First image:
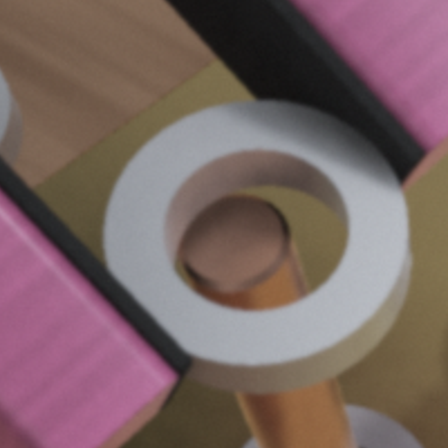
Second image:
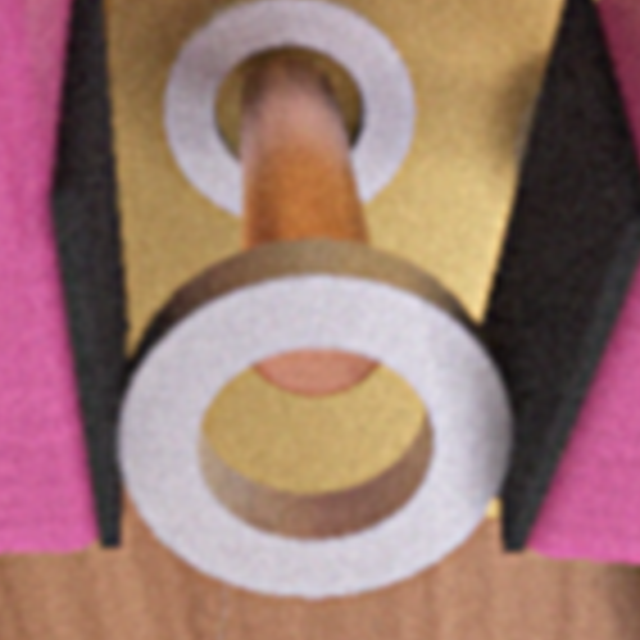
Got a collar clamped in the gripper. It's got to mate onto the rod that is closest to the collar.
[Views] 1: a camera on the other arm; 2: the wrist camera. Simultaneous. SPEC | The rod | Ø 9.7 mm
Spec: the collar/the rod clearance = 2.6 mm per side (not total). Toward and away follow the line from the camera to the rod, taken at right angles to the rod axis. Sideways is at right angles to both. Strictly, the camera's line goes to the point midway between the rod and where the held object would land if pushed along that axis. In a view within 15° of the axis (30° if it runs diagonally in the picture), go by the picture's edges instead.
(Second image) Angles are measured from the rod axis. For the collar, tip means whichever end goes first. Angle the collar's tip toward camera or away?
away
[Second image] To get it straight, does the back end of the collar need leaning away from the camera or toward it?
Toward the camera
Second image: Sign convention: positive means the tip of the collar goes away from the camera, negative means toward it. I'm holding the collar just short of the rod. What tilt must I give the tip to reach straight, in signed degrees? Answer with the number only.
4
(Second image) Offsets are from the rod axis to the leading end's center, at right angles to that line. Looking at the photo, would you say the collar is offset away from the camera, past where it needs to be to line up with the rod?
Yes
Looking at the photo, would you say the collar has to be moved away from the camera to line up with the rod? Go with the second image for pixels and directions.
No
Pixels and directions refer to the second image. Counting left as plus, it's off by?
0.8 mm
